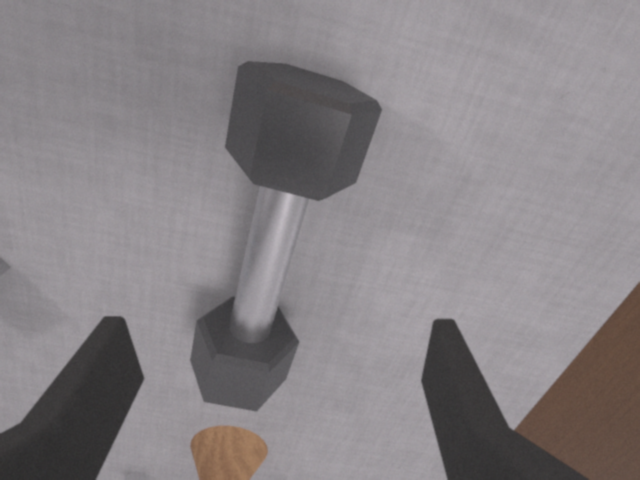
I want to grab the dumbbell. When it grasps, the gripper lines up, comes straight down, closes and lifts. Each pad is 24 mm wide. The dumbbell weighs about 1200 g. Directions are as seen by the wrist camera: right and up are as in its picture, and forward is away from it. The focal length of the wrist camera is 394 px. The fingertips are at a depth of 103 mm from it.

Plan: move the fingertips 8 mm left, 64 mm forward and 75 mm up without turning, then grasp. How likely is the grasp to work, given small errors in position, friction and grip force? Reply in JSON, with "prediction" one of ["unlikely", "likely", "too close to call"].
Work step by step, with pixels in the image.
Open fingertips: (188, 131) and (367, 132)
Their height above the table: 31 mm
Way in: a finger hits the dumbbell at (371, 111).
Answer: {"prediction": "unlikely"}

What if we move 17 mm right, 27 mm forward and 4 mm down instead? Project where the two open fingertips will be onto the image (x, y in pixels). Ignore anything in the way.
(226, 338) and (456, 340)

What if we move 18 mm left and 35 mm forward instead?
(131, 322) and (349, 324)
